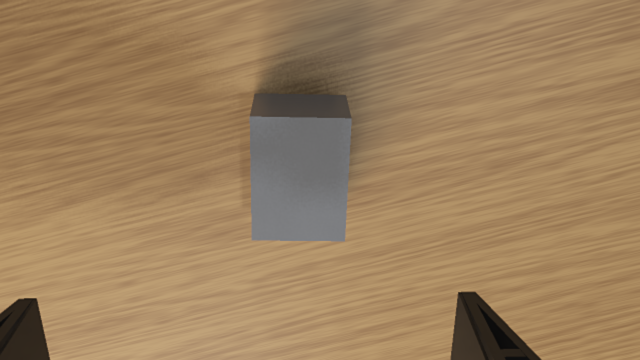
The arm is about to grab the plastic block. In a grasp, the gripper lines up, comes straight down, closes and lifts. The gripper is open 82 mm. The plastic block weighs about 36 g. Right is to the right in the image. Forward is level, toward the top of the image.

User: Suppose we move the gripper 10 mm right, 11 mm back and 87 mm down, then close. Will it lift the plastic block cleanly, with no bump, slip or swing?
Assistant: No
